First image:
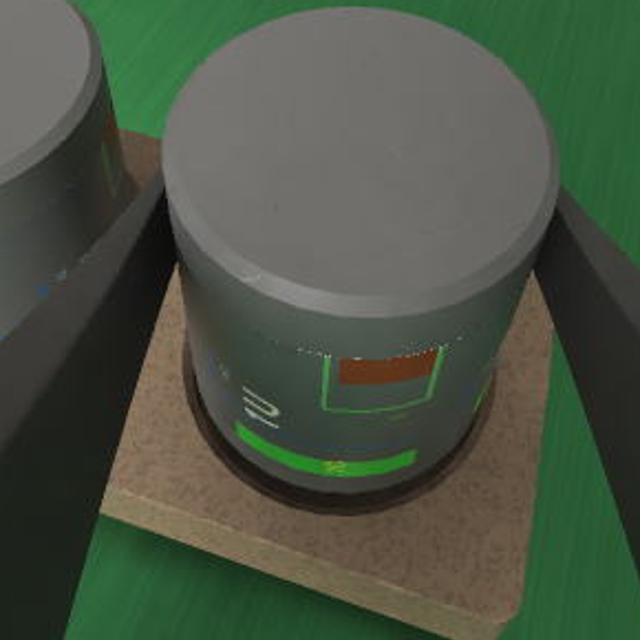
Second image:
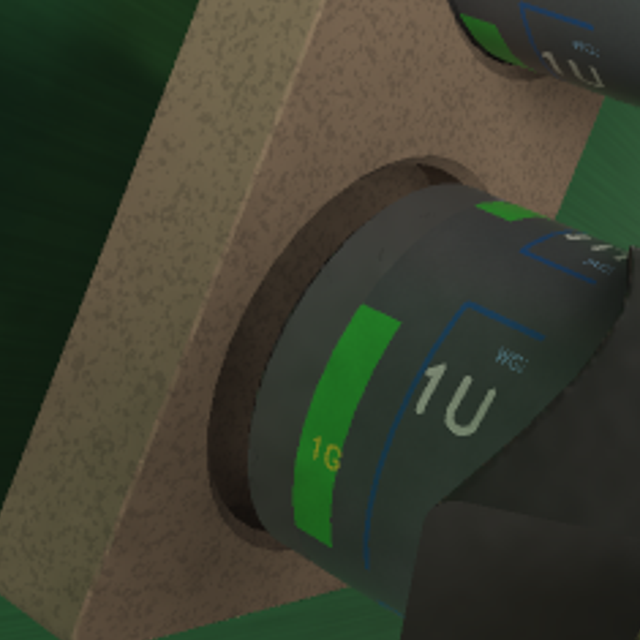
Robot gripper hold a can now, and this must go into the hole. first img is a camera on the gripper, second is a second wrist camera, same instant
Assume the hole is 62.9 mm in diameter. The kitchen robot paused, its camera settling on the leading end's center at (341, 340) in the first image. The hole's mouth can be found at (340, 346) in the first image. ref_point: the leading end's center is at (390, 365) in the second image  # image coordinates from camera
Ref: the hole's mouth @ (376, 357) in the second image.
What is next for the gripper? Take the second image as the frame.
It's lined up and straight, so slide it straight in.
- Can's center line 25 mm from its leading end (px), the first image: (347, 277)
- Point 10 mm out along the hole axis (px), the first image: (342, 322)
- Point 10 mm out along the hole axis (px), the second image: (426, 382)
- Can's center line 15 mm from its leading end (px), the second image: (466, 404)
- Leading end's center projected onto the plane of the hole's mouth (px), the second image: (375, 357)
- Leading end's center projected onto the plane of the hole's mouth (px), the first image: (340, 347)
